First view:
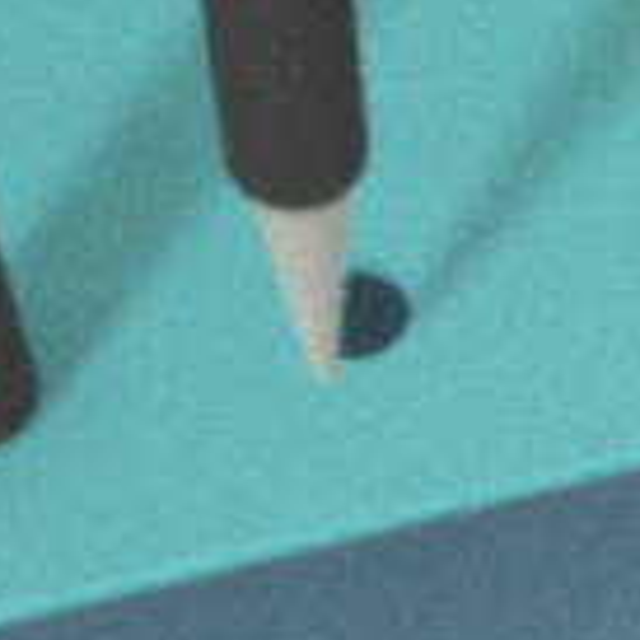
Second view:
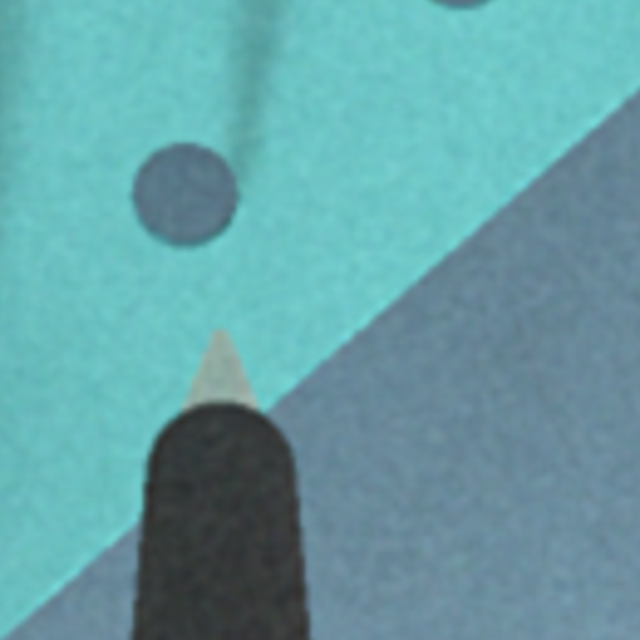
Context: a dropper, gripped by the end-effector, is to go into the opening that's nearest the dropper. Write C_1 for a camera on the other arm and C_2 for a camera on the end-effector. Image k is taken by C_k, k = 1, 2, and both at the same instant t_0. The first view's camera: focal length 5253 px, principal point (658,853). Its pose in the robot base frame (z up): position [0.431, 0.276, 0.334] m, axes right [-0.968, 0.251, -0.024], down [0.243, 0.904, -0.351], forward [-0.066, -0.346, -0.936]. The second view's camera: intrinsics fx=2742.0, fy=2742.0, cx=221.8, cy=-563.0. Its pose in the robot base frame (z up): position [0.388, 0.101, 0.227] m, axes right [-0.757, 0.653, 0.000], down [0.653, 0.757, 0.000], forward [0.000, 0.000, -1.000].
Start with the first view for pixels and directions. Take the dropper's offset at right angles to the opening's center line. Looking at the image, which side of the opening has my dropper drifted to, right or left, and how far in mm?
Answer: Left, 2.4 mm
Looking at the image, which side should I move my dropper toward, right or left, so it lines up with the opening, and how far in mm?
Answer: Right, 2.4 mm
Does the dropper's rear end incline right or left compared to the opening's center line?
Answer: Right
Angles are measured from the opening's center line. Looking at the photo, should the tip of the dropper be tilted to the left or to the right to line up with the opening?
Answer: To the right.
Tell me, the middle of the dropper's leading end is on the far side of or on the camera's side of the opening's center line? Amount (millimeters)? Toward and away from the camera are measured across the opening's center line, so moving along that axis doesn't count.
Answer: Camera's side, 6.9 mm
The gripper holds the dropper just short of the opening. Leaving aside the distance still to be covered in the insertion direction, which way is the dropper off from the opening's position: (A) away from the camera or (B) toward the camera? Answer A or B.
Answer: B
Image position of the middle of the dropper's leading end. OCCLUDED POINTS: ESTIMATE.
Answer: (324,375)
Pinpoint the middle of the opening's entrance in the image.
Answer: (354,309)
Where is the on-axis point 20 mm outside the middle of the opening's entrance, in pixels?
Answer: (326,147)
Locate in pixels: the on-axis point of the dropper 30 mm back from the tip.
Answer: (290,103)
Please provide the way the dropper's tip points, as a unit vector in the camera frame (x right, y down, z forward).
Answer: [0.00, 0.39, 0.92]
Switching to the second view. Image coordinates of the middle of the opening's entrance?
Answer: (184,195)
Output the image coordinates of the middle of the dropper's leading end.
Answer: (220,339)
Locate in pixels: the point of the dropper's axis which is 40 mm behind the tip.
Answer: (221,583)
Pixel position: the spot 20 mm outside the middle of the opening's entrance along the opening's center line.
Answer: (179,295)
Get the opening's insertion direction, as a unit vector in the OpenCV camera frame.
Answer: [0.00, 0.00, 1.00]
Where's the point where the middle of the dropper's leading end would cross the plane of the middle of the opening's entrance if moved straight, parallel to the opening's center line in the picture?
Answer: (220,307)
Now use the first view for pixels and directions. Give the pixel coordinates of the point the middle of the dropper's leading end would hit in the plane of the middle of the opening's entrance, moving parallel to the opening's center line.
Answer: (333,420)
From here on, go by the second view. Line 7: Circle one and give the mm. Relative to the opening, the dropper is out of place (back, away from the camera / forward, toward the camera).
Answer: Back, away from the camera, 6.9 mm
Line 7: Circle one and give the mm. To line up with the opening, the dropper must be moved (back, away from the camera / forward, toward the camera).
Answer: Forward, toward the camera, 6.9 mm
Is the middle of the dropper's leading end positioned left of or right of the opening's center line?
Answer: Right
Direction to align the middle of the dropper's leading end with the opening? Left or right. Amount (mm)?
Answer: Left, 2.4 mm
